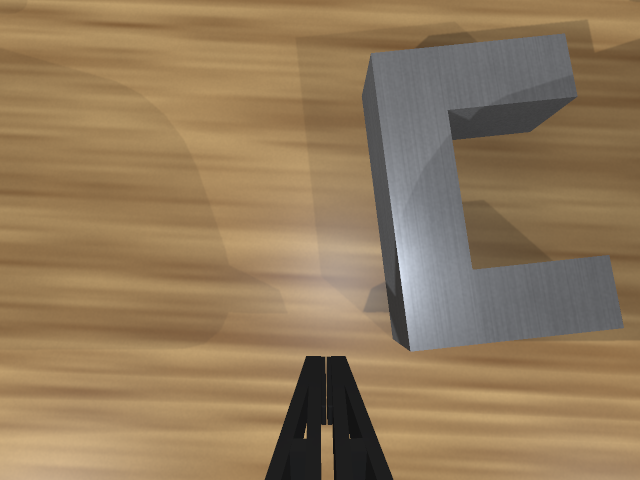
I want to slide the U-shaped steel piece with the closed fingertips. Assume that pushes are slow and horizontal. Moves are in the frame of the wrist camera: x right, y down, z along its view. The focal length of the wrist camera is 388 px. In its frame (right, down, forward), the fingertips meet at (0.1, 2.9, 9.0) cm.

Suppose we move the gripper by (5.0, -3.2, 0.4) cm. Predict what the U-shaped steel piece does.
It slides, and turns counterclockwise by about 45° (seen from above).
